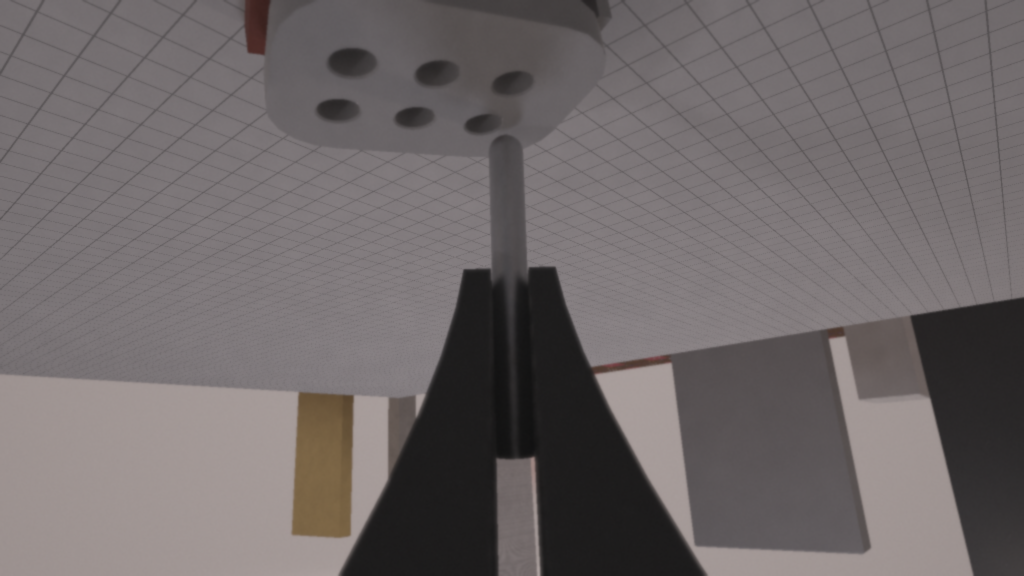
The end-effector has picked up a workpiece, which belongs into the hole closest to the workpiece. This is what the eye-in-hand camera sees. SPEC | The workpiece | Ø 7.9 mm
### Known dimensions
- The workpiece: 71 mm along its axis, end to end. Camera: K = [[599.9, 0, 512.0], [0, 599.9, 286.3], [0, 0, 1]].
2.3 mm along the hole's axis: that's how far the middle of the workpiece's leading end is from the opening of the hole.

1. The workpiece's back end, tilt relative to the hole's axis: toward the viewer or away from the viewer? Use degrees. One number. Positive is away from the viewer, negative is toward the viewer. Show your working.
If it were straight, the workpiece would be seen about 62° from end-on
It's seen about 66° from end-on
Its back end leans 66 - 62 = 4° away from the viewer, so its tip points toward the viewer
Answer: 4
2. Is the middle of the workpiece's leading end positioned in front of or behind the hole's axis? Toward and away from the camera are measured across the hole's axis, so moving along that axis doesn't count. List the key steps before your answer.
Tip at (505, 136), hole at (483, 125)
Gap along the axis ≈ 2.3 mm
Pushed straight in, it lands at (503, 127)
Its miss has a component of 5.4 px away from the viewer
Scale that way ≈ 2.18 px/mm
Offset = 5.4 / 2.18 = 2.5 mm
Answer: behind
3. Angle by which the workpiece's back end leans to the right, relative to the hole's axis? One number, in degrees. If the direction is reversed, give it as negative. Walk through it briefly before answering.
Tip at (505, 136)
50 mm back along its center line: (512, 356)
If it were straight, that would be at (540, 352)
The difference has a component of 28.6 px to the left
At about 4.72 px/mm, that's 28.6 / 4.72 = 6.1 mm
Its back end leans asin(6.1 / 50) = 7° that way, so its tip points to the right
Answer: -7
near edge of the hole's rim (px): (482, 115)
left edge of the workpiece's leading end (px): (497, 136)
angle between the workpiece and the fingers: 28°
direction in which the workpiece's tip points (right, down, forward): [-0.03, -0.98, 0.17]
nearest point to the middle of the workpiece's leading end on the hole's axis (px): (485, 134)
